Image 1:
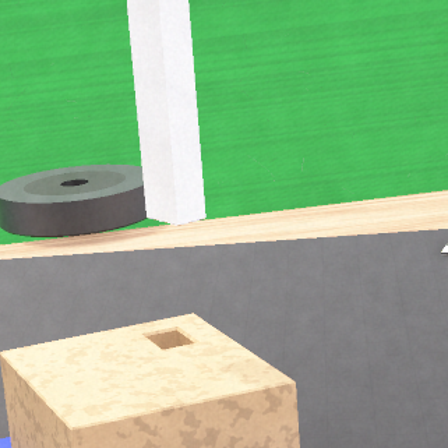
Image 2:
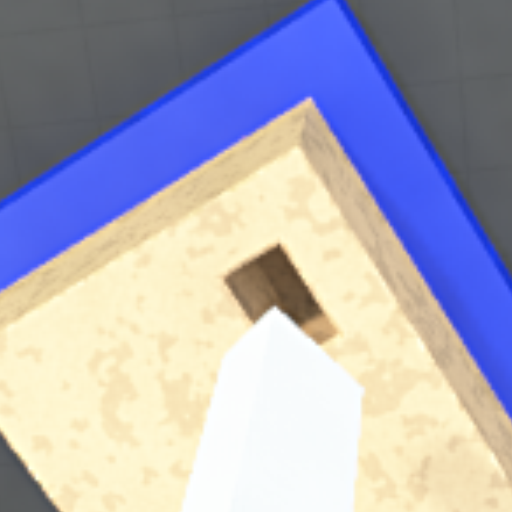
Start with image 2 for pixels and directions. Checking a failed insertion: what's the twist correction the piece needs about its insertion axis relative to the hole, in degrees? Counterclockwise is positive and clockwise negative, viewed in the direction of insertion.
-14°

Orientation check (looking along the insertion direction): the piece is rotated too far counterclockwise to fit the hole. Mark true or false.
True

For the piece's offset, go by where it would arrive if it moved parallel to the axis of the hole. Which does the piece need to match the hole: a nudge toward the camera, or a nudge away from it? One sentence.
It needs a nudge away from the camera.

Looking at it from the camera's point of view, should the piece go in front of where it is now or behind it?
behind

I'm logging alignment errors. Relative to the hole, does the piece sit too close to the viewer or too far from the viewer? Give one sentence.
It sits too close to the viewer.

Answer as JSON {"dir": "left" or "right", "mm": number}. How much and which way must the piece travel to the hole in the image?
{"dir": "left", "mm": 2}

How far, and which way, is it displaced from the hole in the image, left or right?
2 mm right
